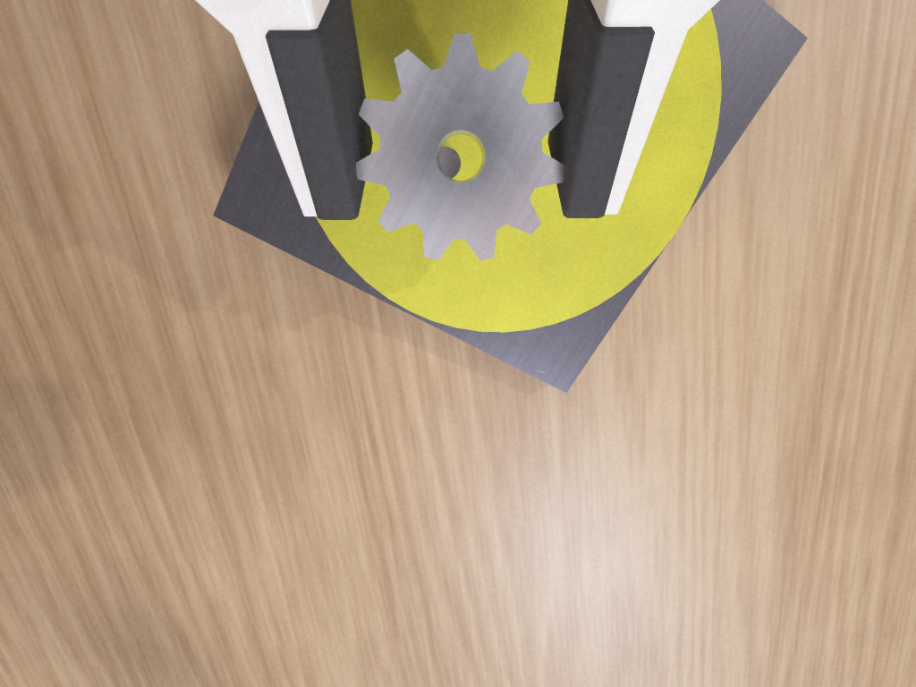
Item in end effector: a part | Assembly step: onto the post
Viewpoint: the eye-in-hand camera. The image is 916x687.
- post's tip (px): [444, 163]
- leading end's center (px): [460, 157]
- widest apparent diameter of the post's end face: 34 px
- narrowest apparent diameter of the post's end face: 32 px
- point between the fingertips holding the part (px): [460, 177]
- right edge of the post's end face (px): [460, 163]
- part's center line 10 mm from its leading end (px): [460, 157]
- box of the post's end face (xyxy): [428, 146, 460, 180]
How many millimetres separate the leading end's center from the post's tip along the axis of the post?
Can't tell exactly from nearly end-on: roughly 0 to 9 mm. A look from the side would help.
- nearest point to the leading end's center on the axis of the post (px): [446, 163]
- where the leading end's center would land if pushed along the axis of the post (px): [457, 157]
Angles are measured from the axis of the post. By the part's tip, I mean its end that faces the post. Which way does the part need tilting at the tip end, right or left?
Left
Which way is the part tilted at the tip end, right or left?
Right
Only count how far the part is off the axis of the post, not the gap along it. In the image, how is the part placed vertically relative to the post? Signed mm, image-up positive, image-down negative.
+1.1 mm
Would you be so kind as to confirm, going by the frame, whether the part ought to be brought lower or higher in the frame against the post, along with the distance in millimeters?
Lower, 1.1 mm
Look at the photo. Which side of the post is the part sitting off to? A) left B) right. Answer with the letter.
B
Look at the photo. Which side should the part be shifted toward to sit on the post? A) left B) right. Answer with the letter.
A
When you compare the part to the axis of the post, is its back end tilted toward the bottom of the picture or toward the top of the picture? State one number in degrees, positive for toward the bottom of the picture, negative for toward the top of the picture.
0
